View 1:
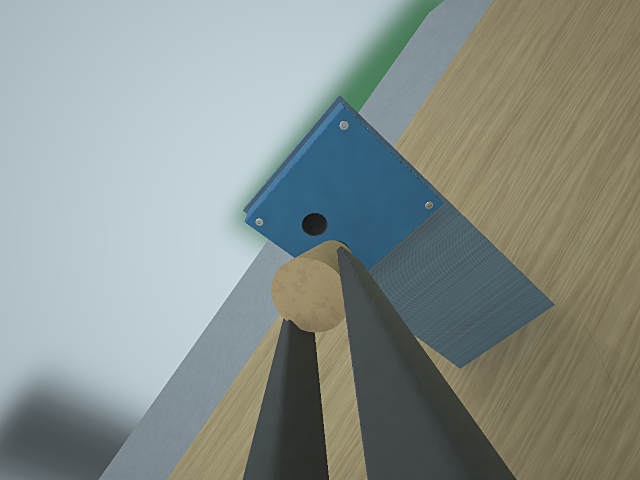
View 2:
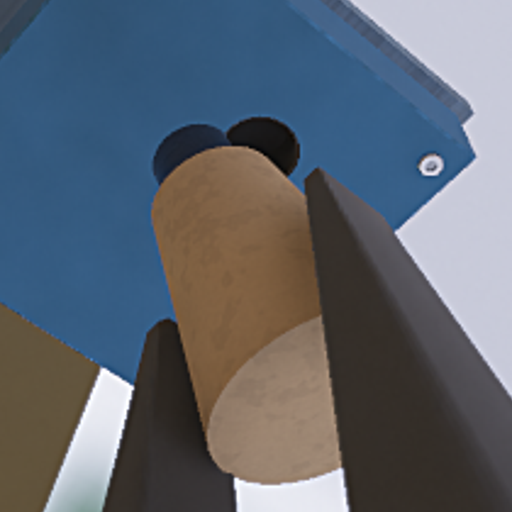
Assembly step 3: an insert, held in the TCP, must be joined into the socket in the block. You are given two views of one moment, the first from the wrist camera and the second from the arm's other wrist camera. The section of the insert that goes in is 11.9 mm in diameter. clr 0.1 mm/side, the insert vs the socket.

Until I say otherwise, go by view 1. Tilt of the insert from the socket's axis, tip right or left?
right
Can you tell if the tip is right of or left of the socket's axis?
right
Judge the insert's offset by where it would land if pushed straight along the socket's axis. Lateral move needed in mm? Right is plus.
-9.7 mm
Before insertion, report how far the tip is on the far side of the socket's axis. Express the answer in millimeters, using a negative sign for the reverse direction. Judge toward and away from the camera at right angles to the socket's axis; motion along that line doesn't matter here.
9.2
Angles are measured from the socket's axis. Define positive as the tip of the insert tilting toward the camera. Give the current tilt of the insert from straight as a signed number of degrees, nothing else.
-12.5
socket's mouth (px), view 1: x=314, y=224
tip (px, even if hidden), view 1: x=338, y=252
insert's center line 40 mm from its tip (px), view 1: x=314, y=288
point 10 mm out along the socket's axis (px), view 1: x=315, y=233
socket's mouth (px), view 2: x=258, y=153
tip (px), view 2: x=190, y=155
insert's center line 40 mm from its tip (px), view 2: x=303, y=355
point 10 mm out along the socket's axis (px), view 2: x=263, y=185
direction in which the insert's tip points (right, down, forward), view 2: [-0.35, -0.58, 0.73]
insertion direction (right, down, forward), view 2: [-0.03, -0.48, 0.88]
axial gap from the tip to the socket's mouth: 14.5 mm
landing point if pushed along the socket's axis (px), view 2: x=189, y=110
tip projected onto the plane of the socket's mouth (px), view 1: x=335, y=237
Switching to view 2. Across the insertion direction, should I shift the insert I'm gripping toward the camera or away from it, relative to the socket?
I should shift it away from the camera.
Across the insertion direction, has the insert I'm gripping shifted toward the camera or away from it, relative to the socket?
It has shifted toward the camera.
